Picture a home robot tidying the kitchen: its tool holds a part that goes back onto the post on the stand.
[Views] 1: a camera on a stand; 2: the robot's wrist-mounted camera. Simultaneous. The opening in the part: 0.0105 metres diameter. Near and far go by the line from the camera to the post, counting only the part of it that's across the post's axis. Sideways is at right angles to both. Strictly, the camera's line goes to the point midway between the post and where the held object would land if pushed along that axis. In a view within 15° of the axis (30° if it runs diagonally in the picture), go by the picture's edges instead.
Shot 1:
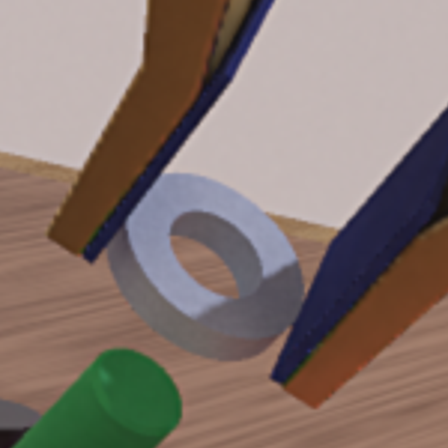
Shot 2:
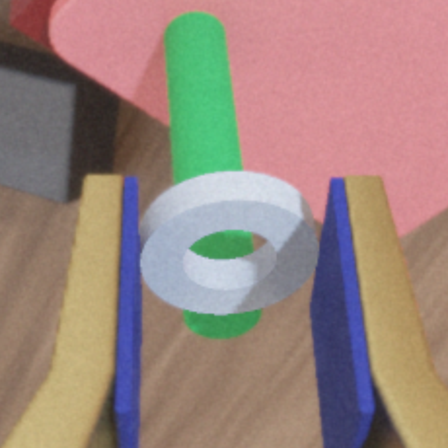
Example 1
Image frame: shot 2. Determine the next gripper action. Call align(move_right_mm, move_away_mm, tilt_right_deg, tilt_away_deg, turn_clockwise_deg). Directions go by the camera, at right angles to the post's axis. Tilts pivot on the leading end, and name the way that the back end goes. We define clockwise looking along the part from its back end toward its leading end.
align(-1.5, 17.2, 0, 0, 0)
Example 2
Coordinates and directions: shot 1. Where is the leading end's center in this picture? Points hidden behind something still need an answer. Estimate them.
(192, 278)
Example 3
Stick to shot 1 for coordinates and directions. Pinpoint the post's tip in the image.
(140, 388)
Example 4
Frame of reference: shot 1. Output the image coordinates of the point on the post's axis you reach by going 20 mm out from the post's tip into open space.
(252, 271)
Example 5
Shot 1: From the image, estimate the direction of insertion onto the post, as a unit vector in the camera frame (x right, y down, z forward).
[-0.36, 0.60, 0.71]
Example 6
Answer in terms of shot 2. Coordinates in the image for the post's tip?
(223, 319)
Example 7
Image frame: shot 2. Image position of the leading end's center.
(226, 230)
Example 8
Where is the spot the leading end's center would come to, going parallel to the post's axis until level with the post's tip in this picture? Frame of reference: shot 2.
(226, 229)
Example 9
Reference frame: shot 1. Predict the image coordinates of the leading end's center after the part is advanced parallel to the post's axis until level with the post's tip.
(191, 279)
